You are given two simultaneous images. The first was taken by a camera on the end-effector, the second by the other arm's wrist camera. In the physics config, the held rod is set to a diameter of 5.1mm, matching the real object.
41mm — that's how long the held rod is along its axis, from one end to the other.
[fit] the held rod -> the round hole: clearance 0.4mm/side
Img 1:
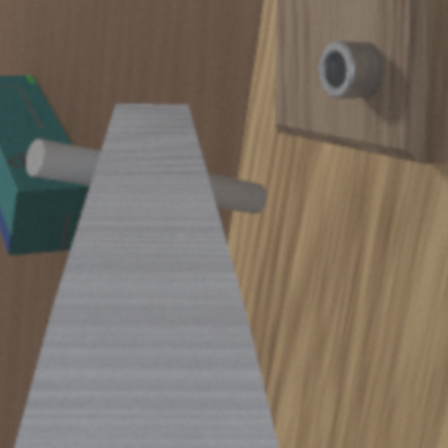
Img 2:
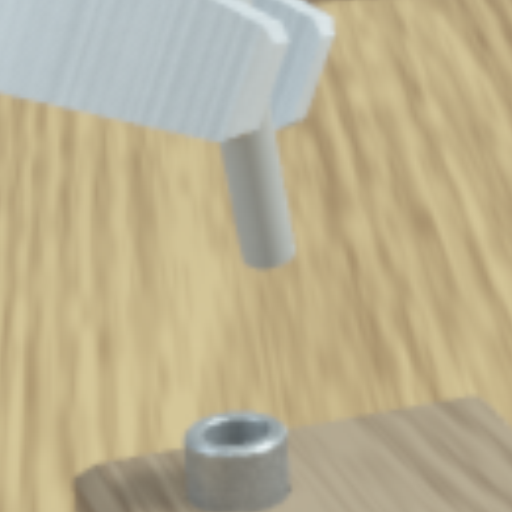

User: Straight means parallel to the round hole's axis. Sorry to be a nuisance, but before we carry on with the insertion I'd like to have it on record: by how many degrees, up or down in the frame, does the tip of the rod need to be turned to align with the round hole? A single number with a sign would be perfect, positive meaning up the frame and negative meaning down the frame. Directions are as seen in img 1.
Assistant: +11.9°
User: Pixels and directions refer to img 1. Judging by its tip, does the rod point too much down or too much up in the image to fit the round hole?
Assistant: down
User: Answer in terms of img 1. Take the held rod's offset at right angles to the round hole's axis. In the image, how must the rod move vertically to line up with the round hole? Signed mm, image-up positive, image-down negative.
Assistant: +20.2 mm
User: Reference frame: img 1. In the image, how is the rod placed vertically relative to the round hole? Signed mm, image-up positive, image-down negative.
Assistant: -20.2 mm
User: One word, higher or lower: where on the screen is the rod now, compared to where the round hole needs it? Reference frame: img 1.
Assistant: lower
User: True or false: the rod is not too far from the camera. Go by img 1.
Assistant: False
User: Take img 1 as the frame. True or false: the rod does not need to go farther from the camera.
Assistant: True
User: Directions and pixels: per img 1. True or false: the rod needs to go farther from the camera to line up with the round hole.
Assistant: False
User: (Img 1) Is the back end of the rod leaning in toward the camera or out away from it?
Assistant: toward
